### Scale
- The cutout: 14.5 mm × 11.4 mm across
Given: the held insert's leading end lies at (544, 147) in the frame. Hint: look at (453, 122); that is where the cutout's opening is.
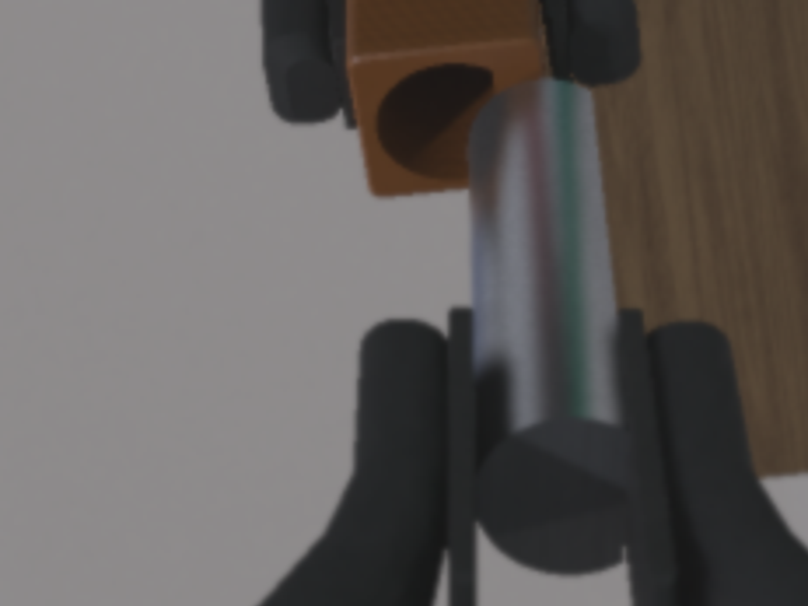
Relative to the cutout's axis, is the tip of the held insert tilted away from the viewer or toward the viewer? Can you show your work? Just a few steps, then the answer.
Tip at (544, 147)
50 mm back along its center line: (570, 488)
If it were straight, that would be at (589, 594)
The difference has a component of 94.8 px toward the viewer
At about 8.71 px/mm, that's 94.8 / 8.71 = 10.9 mm
Its rear end leans asin(10.9 / 50) = 13° that way, so its tip points away from the viewer
=> away

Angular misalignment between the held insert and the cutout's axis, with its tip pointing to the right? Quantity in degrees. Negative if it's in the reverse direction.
1

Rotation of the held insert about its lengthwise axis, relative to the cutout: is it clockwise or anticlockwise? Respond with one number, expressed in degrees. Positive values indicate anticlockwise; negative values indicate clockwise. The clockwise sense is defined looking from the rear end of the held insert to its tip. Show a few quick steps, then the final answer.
Across its tip, its midline runs from (484, 147) to (605, 148)
Matched to the cutout, that would run from (484, 153) to (605, 141)
So it's rolled about 7° clockwise
=> -7
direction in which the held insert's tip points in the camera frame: [0.01, -0.41, 0.91]
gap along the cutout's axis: 3.2 mm
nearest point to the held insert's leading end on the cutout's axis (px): (454, 146)
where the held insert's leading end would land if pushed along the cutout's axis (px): (542, 124)
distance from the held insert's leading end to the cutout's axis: 8.3 mm
